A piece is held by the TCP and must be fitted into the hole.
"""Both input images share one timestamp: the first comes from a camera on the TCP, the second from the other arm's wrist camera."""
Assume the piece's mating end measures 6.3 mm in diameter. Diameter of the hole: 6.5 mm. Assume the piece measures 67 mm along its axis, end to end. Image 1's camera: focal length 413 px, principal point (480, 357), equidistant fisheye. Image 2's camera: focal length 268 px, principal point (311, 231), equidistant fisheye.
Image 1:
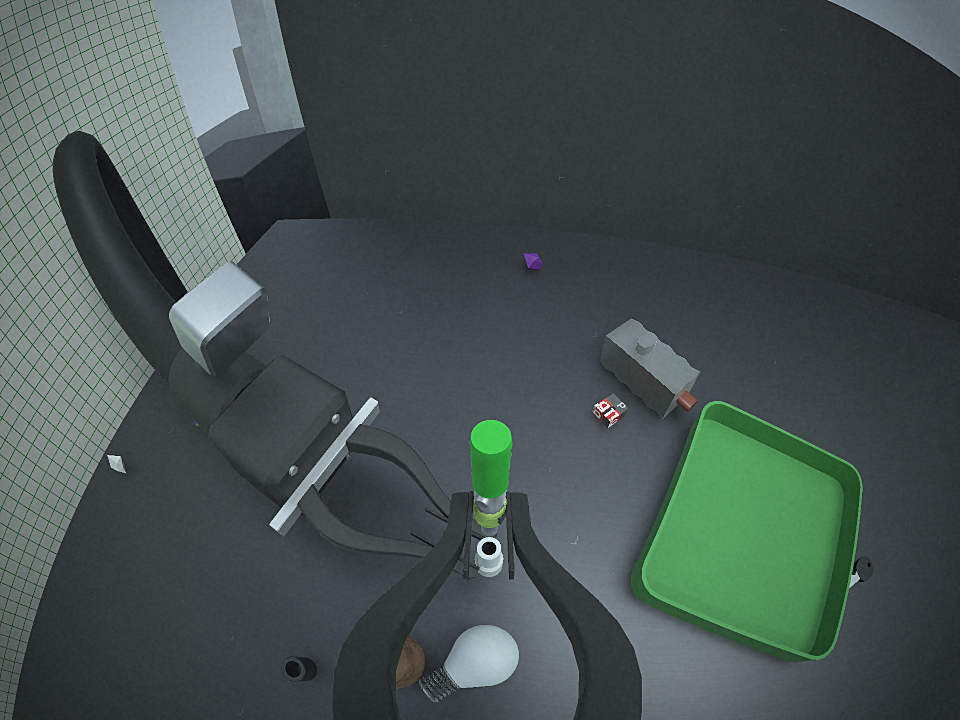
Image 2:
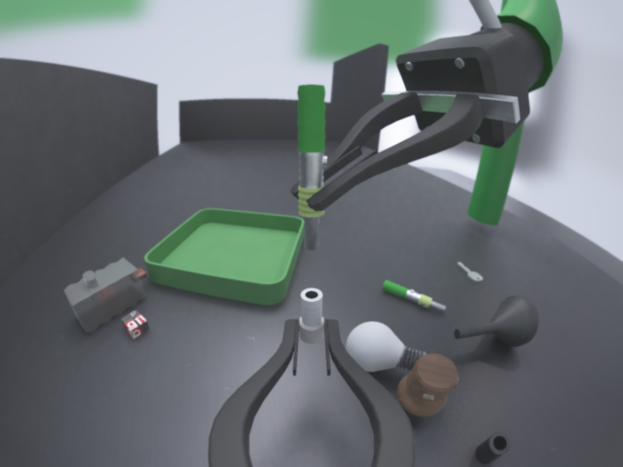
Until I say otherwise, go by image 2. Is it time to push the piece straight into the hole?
Yes. It's lined up and straight, so guide it straight in.
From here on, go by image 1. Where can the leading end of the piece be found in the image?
(489, 528)
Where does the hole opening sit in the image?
(489, 548)
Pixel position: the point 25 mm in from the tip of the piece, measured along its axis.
(490, 503)
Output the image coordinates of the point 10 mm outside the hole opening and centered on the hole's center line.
(489, 541)
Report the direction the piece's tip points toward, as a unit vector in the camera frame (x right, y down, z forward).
[0.01, 0.68, 0.73]
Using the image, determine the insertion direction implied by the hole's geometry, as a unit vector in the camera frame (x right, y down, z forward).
[0.02, 0.68, 0.73]
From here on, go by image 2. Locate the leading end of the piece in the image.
(311, 247)
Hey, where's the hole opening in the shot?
(311, 294)
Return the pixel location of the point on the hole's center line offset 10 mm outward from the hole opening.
(311, 278)
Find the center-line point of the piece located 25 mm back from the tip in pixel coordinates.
(311, 191)
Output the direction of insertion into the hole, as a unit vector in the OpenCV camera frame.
[0.00, 0.91, 0.42]
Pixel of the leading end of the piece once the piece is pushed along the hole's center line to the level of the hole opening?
(311, 294)
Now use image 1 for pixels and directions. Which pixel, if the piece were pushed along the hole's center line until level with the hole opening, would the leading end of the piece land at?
(489, 548)
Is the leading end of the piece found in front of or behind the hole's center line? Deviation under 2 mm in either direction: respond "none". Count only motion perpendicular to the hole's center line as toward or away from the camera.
none
